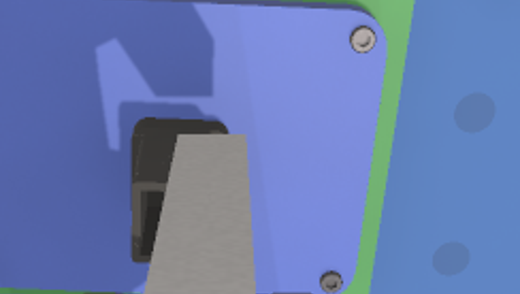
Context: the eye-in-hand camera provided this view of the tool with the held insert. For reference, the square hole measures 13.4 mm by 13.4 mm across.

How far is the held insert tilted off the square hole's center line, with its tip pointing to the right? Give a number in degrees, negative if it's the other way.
+1
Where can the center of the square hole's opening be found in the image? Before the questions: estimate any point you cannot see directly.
(175, 225)
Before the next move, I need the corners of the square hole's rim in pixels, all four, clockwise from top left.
(140, 190), (212, 193), (209, 258), (139, 255)
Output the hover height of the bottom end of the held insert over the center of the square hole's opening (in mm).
7.0 mm
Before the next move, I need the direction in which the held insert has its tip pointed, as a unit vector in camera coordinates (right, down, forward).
[0.03, -0.44, 0.90]
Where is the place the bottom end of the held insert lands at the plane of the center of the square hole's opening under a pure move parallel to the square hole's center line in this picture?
(211, 154)
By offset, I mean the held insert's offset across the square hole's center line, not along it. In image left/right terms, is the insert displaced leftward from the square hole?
No
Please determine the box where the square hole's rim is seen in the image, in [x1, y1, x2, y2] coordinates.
[139, 190, 212, 258]
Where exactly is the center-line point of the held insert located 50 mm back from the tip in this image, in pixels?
(204, 273)
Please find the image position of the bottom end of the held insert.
(211, 167)
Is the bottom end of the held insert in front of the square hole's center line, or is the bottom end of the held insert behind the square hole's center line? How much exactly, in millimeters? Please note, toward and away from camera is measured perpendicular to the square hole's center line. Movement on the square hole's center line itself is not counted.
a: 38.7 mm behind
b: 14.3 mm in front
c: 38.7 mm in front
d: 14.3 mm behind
b
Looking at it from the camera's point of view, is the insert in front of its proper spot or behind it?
front
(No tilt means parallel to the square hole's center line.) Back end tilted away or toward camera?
toward
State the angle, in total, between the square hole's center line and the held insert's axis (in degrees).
5 degrees
